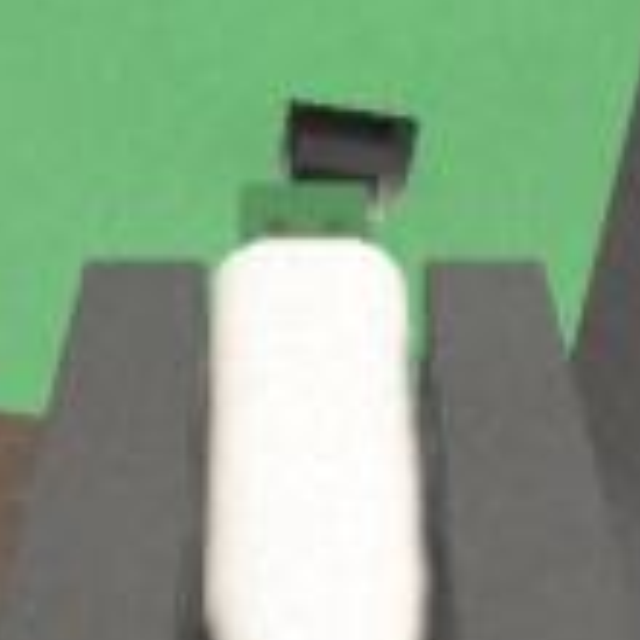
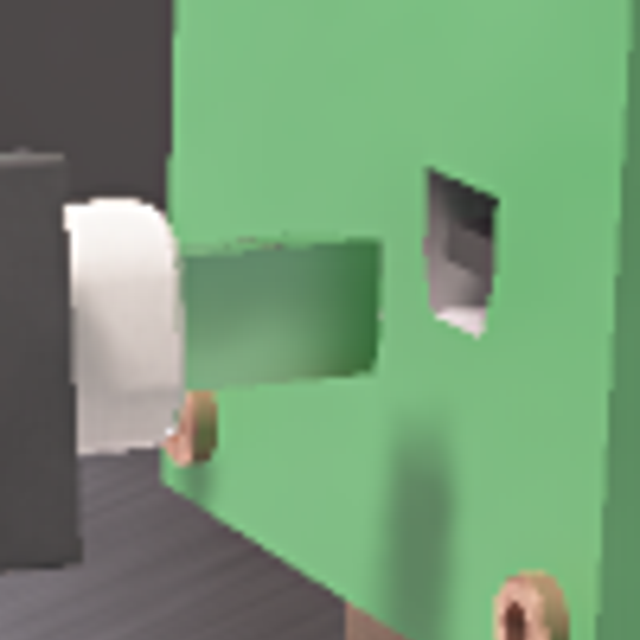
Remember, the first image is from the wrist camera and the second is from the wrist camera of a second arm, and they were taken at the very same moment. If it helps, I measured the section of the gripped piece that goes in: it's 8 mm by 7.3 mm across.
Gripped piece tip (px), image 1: (303, 232)
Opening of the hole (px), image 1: (344, 162)
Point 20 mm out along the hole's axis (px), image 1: (348, 322)
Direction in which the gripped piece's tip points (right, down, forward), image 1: [-0.02, -0.47, 0.88]
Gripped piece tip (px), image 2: (351, 303)
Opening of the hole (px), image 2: (458, 253)
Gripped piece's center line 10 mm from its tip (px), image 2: (178, 319)
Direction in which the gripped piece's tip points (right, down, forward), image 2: [0.97, -0.11, 0.20]
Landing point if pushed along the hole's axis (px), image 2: (438, 294)
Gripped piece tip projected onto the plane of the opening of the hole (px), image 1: (304, 194)

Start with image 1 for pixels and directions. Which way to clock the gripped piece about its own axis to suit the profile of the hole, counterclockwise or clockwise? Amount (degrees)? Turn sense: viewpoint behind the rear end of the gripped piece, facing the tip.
Clockwise, 9°

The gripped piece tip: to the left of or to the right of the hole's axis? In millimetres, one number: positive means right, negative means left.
-2.6

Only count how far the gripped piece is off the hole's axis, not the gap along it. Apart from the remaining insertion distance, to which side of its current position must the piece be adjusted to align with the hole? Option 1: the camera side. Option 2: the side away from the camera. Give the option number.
1

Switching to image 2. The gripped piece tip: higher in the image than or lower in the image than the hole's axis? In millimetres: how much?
Lower, 2.1 mm

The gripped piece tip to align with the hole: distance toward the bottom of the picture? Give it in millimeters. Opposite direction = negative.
-2.1
